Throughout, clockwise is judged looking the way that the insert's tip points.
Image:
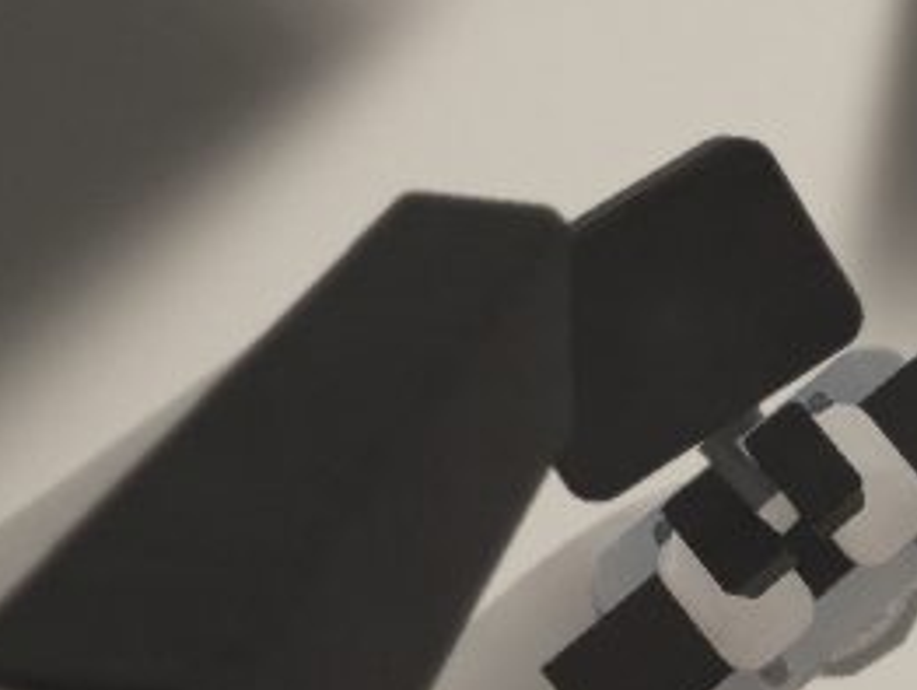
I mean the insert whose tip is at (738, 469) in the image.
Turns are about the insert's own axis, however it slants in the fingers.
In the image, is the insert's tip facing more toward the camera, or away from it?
Toward
